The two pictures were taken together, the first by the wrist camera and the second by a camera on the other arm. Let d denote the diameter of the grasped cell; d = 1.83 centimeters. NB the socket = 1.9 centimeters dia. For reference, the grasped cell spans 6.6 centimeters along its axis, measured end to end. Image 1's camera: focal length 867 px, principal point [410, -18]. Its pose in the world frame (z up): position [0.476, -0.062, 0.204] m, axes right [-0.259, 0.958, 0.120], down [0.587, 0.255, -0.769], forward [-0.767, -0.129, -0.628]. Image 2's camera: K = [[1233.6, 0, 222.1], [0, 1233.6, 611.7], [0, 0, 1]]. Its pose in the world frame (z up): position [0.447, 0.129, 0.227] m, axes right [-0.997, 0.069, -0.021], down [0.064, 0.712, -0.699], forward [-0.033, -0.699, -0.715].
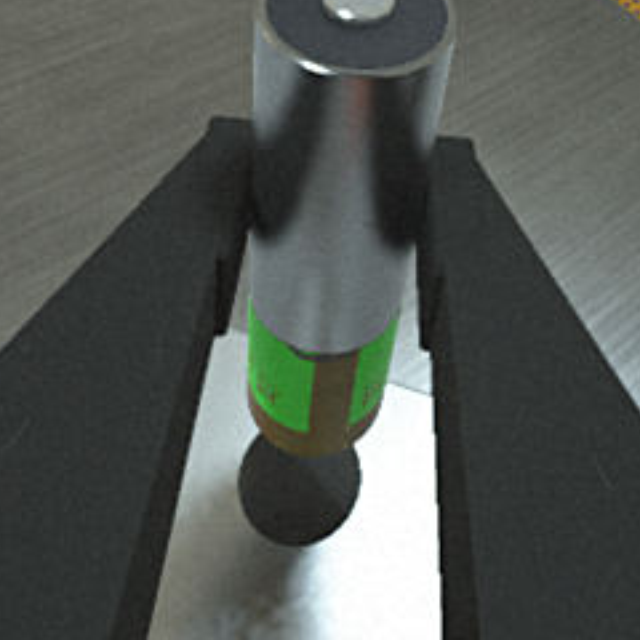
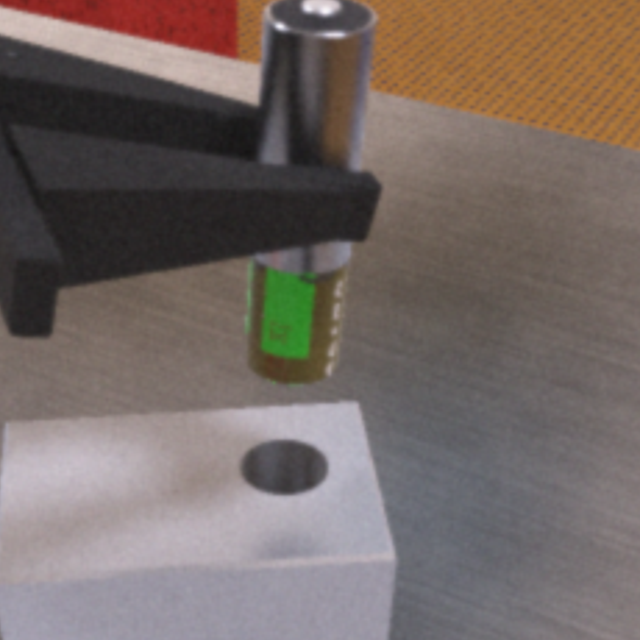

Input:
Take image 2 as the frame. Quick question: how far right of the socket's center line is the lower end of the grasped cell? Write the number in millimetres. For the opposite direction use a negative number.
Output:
1
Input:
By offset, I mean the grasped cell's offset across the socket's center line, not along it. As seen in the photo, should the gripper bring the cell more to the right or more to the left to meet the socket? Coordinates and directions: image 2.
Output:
It should bring it more to the left.
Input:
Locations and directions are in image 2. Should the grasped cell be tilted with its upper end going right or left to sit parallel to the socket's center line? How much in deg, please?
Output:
left, 3 degrees
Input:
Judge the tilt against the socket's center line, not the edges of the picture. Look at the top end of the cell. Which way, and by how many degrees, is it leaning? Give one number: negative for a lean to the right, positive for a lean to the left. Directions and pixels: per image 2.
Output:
-3°
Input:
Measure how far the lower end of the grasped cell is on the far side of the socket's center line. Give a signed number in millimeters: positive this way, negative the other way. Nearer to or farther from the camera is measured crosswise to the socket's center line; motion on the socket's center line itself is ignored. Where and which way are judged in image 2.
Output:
-1
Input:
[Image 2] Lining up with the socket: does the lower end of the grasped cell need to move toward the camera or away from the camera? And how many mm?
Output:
away, 1 mm
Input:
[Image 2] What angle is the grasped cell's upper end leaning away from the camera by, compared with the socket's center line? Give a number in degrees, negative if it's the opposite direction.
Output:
1
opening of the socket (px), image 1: [300, 476]
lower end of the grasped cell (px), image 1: [315, 388]
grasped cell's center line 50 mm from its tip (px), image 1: [345, 123]
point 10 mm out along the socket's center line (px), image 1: [303, 448]
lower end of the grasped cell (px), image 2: [291, 359]
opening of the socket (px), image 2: [284, 466]
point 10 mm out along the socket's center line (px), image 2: [284, 428]
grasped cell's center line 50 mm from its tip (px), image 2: [312, 106]
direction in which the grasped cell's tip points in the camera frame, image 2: [-0.03, 0.71, 0.70]
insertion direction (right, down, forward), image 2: [0.02, 0.70, 0.71]
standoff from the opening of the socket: 27 mm
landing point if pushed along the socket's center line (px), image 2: [288, 468]
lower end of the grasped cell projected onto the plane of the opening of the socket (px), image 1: [306, 472]
